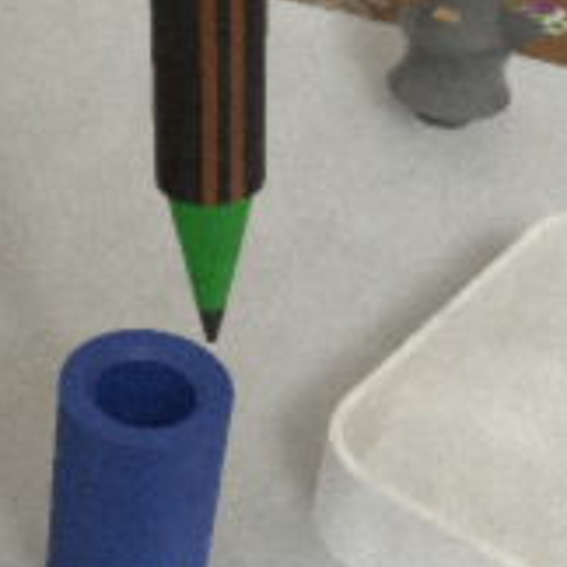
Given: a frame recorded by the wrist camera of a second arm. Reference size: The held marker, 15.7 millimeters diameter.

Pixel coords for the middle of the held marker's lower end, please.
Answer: [211, 340]
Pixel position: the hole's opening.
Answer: [146, 386]
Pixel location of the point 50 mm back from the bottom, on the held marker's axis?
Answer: [208, 37]
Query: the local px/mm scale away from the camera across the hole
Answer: 4.1
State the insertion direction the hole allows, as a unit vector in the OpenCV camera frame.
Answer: [-0.04, 0.77, 0.64]
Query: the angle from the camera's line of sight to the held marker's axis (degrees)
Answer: 55.6 degrees
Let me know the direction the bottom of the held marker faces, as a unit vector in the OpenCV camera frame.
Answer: [0.06, 0.84, 0.54]
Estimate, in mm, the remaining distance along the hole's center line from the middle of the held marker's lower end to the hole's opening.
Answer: 17.7 mm
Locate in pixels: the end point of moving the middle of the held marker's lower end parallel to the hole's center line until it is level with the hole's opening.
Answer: [199, 424]
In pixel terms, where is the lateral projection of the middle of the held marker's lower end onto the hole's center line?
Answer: [155, 302]
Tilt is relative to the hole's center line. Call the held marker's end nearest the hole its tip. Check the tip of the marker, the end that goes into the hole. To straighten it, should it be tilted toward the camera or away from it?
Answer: Away from it
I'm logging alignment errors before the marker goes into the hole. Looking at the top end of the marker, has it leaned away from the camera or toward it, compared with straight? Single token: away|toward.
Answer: away
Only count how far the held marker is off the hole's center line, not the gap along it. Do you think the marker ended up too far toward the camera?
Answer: Yes
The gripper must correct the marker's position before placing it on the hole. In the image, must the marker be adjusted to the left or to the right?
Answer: To the left
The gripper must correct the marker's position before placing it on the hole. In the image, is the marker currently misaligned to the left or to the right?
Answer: To the right
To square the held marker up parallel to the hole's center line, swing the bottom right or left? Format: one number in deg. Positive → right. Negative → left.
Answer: -7.0
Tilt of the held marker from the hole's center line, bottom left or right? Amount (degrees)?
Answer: right, 7.0 degrees
